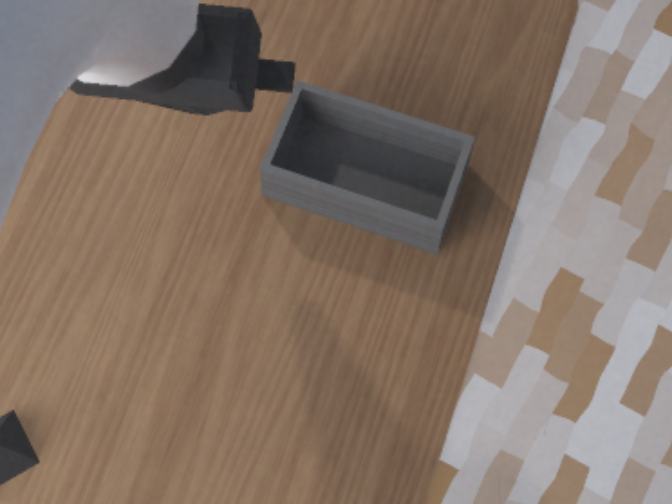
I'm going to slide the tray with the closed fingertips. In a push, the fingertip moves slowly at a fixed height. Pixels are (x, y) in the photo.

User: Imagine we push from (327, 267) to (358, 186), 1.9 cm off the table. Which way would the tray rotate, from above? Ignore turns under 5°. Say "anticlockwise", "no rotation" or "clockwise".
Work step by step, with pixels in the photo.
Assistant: In the photo, it goes mostly up.
The center of mass is at (366, 169). Projected to the push's height, it's at (366, 164).
The push's line passes through the center of mass.
Pushing up, through the center of mass, slides it with almost no turn.
Answer: no rotation
